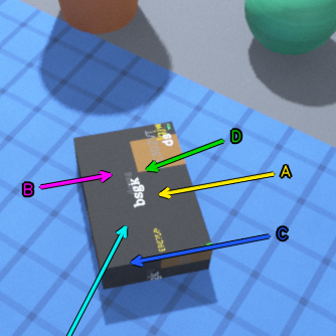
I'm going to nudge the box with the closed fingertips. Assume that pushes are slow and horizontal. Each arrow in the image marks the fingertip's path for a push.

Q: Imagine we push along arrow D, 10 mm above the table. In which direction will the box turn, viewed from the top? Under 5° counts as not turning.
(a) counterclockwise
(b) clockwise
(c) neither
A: a
